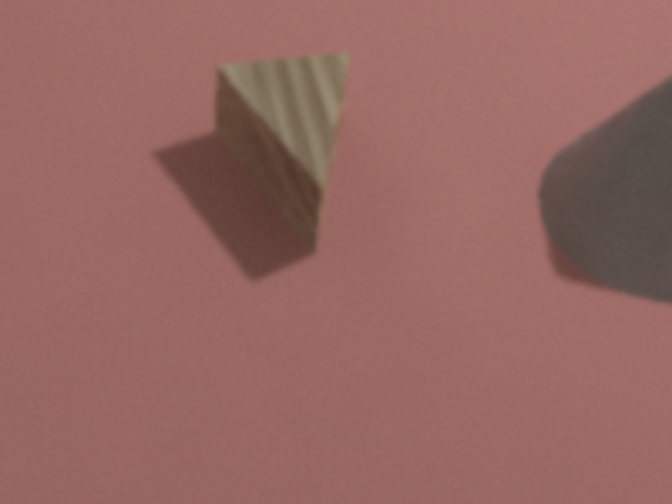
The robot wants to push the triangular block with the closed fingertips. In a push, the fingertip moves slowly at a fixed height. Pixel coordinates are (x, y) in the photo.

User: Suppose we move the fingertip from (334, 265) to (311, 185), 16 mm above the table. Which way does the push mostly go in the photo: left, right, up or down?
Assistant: up

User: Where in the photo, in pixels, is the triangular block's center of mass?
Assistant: (293, 133)

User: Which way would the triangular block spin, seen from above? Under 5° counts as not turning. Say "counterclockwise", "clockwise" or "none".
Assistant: none
